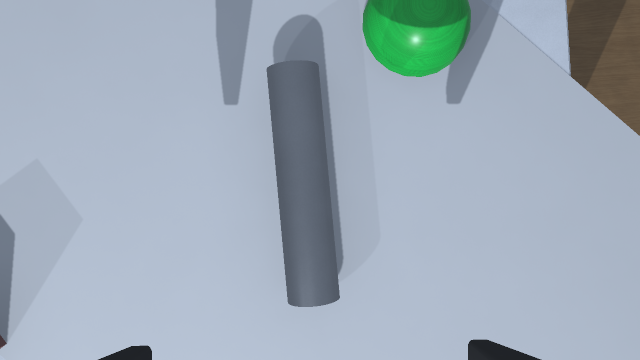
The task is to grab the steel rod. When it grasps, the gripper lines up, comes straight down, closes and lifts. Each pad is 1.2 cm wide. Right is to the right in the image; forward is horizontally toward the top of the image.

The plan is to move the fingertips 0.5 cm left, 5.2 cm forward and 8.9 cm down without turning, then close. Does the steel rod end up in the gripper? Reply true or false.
true

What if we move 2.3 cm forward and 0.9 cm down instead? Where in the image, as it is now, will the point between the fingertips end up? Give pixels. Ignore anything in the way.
(311, 284)

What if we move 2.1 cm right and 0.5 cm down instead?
(371, 353)

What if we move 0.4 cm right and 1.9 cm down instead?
(322, 339)
